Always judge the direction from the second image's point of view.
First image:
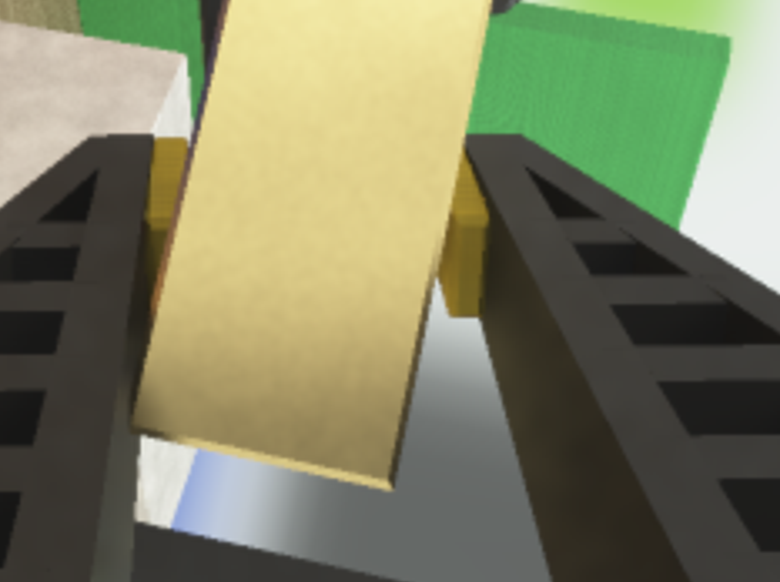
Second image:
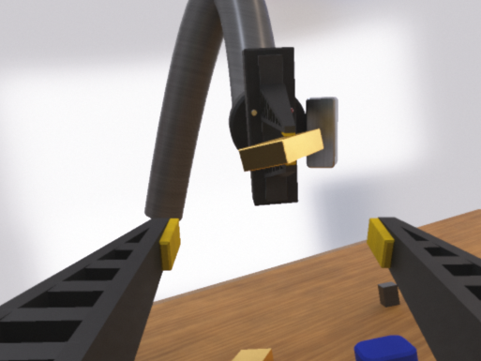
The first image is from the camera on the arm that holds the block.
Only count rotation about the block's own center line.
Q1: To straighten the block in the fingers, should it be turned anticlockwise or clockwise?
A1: clockwise

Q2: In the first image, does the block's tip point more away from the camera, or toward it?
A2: away

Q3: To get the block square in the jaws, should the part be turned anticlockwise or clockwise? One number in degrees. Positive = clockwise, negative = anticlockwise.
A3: 13
